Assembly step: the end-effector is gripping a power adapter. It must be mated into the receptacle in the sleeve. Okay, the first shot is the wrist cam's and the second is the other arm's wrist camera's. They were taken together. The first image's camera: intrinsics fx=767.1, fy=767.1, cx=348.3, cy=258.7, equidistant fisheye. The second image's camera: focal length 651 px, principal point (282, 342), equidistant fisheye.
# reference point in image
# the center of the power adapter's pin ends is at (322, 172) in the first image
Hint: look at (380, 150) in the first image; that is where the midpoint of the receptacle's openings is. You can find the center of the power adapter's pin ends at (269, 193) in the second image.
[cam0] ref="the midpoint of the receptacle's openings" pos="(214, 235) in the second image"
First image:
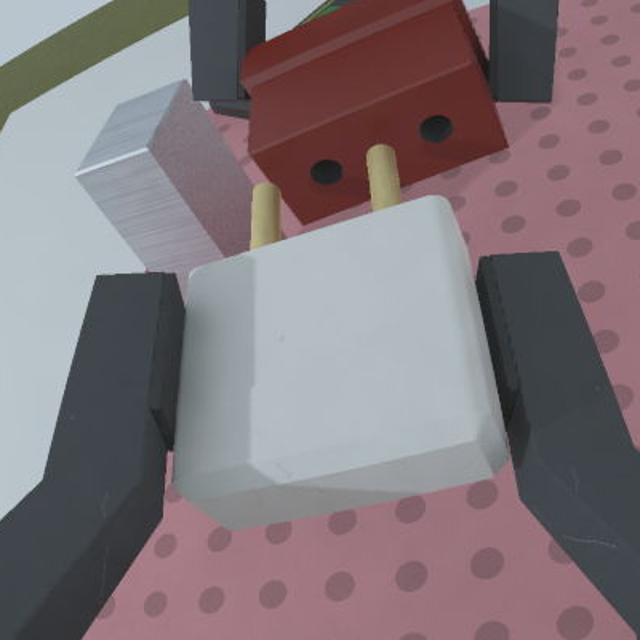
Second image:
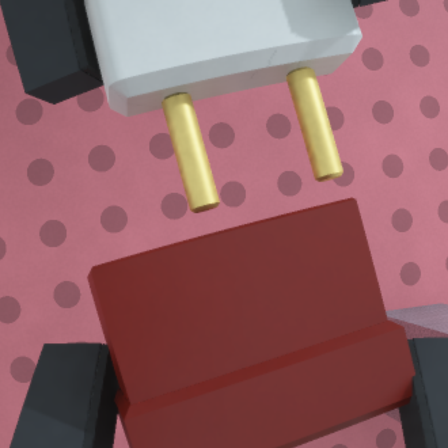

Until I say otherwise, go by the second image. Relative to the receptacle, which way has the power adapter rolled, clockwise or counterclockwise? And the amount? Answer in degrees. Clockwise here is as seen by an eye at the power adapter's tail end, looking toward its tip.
5° clockwise
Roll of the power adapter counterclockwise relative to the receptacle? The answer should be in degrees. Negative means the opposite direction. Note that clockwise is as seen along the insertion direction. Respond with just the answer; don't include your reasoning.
-5
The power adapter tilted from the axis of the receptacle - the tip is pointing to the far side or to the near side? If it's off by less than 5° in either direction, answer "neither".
neither
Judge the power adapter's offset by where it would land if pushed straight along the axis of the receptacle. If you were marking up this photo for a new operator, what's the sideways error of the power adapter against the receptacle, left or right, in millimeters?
Right, 9.3 mm
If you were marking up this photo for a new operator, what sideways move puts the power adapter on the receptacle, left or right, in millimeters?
Left, 9.3 mm
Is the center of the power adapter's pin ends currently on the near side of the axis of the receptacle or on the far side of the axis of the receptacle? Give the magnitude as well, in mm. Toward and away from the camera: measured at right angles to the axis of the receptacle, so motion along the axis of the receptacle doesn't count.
0.7 mm to the near side
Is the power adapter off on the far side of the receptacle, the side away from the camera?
No
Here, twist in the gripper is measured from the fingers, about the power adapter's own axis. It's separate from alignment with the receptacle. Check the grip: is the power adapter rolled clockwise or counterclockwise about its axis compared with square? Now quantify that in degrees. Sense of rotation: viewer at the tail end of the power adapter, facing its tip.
20° counterclockwise
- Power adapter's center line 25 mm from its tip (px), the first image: (329, 297)
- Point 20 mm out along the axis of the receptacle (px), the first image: (393, 242)
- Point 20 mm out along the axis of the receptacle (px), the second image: (178, 106)
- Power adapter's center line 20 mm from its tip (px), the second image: (233, 65)
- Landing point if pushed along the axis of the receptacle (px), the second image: (276, 218)
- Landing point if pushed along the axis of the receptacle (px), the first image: (321, 156)
